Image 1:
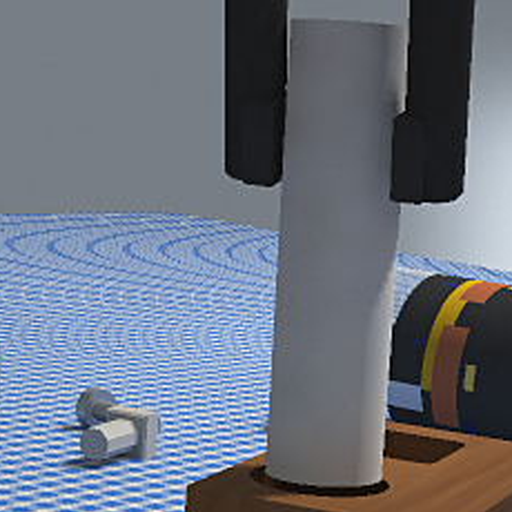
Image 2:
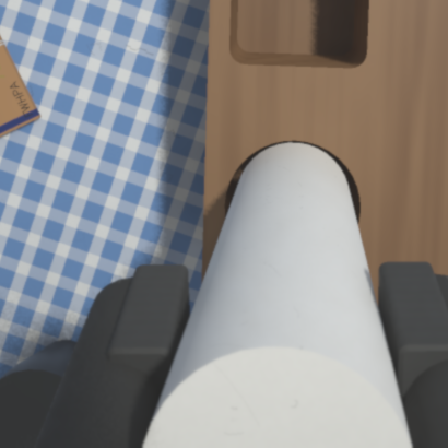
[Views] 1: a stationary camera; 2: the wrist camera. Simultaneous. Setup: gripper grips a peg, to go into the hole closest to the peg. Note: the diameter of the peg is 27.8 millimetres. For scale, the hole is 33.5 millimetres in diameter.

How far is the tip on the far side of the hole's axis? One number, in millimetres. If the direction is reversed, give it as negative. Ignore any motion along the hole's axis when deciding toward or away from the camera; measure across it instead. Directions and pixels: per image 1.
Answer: +2.3

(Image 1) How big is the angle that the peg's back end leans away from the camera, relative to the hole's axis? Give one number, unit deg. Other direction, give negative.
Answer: +2

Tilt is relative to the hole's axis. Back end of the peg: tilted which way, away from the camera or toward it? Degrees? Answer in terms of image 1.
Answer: Away from the camera, 2°

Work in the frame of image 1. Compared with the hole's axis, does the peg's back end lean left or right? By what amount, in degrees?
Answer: left, 1°

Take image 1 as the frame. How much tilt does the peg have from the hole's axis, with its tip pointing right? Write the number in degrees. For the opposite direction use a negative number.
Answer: +1

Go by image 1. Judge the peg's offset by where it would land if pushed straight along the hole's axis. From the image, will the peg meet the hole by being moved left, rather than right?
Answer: Yes

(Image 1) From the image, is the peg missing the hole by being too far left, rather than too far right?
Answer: No
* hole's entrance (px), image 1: [319, 479]
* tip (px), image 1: [323, 474]
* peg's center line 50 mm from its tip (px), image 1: [336, 264]
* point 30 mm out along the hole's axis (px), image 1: [330, 355]
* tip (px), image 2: [292, 199]
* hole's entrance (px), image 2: [292, 207]
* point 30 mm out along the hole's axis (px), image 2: [295, 253]
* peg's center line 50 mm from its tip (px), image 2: [288, 277]
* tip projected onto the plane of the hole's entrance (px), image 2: [292, 198]
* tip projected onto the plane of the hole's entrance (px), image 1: [323, 477]
